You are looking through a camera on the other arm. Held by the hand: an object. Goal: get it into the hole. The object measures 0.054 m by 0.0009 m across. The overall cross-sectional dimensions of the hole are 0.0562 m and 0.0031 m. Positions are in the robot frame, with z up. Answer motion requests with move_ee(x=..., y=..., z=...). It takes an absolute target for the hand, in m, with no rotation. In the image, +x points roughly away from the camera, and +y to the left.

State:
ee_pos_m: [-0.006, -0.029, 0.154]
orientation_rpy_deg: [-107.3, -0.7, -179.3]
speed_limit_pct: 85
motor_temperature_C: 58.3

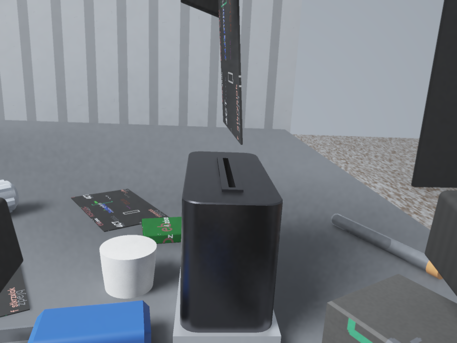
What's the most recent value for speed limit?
85%

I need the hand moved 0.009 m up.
move_ee(x=-0.006, y=-0.029, z=0.163)
